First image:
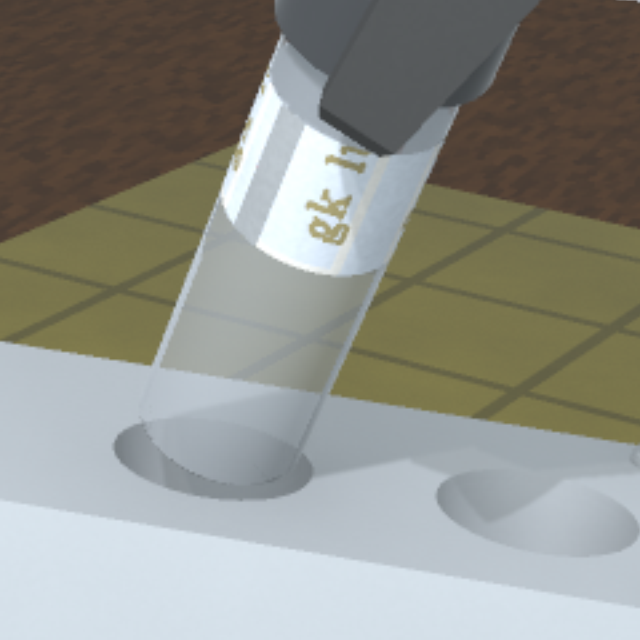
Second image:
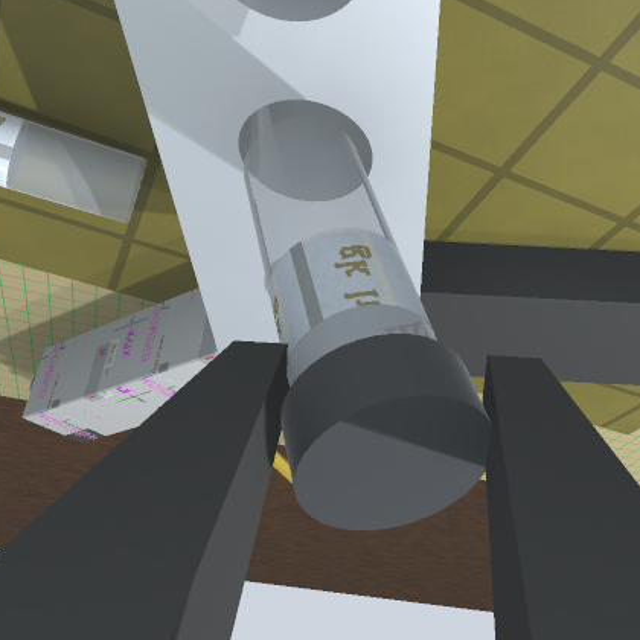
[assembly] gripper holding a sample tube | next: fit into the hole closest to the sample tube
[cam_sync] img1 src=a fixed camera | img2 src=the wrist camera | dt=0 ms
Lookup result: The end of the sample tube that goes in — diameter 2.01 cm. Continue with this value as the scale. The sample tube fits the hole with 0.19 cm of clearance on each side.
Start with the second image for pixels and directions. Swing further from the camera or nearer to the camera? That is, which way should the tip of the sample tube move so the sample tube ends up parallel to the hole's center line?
Nearer

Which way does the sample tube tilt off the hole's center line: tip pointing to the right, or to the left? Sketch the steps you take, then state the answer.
Tip at (301, 166)
50 mm back along its center line: (364, 364)
If it were straight, that would be at (255, 417)
The difference has a component of 93.9 px to the right
At about 7.45 px/mm, that's 93.9 / 7.45 = 12.6 mm
Its back end leans asin(12.6 / 50) = 15° that way, so its tip points to the left
So: Left

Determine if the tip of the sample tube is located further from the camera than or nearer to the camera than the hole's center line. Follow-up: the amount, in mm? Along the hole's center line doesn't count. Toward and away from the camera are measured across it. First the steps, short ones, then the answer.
The second image: tip at (301, 166), hole at (305, 154)
The first image: tip at (218, 430), hole at (213, 457)
Let g be the gap along the axis, d the offset away from the second image's camera, and s the offset to the right in the second image
s ≈ -0.4 mm
In the second image it looks 2.3 mm out along the axis: 0.69 g + 0.73 d = 2.3
In the first image it looks 0.1 mm across the axis (right is positive): -0.97 d - 0.24 s = 0.1
Solving: g = 3.3 mm, d = 0.0 mm
So: 0.0 mm
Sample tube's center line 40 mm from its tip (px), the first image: (329, 166)
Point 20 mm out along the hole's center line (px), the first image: (237, 299)
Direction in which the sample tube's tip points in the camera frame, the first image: [-0.25, 0.70, 0.66]
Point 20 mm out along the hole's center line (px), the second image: (290, 238)
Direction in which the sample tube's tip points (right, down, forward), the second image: [-0.27, -0.66, 0.70]
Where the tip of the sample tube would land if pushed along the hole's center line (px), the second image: (303, 153)
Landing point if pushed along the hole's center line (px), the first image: (214, 456)

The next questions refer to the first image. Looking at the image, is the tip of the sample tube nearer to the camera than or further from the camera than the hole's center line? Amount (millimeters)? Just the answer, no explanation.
Further, 0.4 mm
